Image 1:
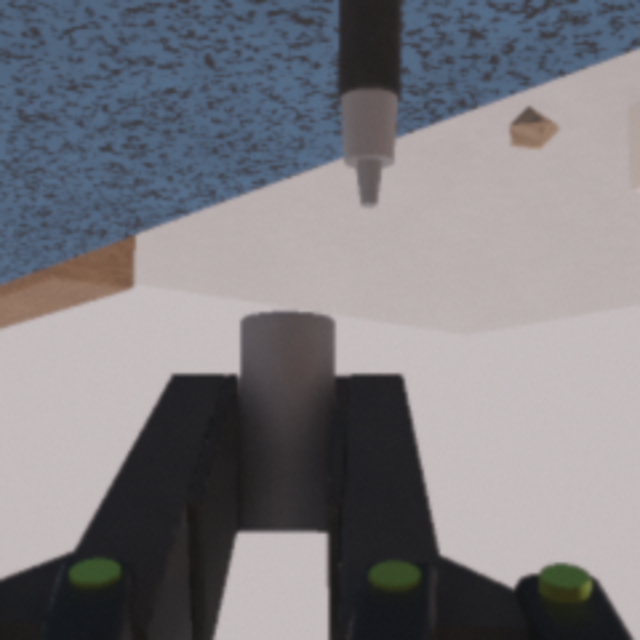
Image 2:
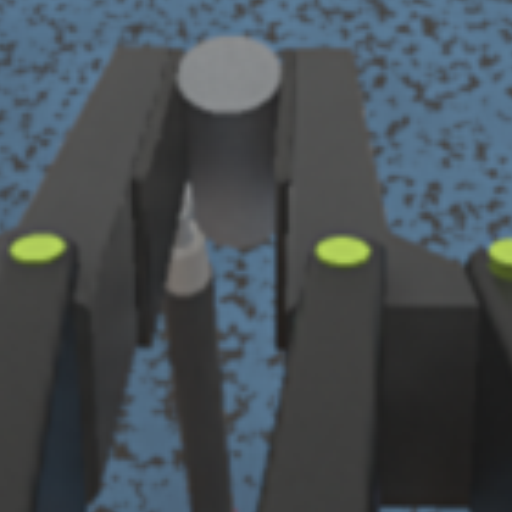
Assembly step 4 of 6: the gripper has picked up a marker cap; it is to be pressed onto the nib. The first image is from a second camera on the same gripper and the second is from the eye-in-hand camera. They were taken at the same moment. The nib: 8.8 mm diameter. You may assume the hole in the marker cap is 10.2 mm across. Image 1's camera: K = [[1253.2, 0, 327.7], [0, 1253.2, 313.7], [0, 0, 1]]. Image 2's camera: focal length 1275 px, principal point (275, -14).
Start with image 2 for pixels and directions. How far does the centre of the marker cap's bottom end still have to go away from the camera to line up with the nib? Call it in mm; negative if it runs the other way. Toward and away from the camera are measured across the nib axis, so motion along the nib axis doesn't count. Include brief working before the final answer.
Image 2: leading end at (238, 210), nib at (178, 213)
Image 1: leading end at (288, 319), nib at (369, 205)
Let g be the gap along the axis, d the offset away from image 2's camera, and s the offset to the right in image 2
s ≈ 9.4 mm
In image 2 it looks -0.8 mm out along the axis: 0.6 g + 0.8 d - 0.03 s = -0.8
In image 1 it looks 16.0 mm out along the axis: 0.96 g + 0.26 d + 0.03 s = 16.0
Solving: g = 20.8 mm, d = -16.2 mm
=> +16.2
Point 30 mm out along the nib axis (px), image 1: (368, 397)
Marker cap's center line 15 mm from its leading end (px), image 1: (287, 425)
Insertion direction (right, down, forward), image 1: [0.01, -0.98, 0.18]
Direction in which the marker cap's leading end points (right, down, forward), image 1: [0.00, -0.98, 0.18]
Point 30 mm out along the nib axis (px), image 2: (164, 92)
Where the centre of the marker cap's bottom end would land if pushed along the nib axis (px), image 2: (243, 290)
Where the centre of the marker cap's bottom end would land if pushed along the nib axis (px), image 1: (290, 177)
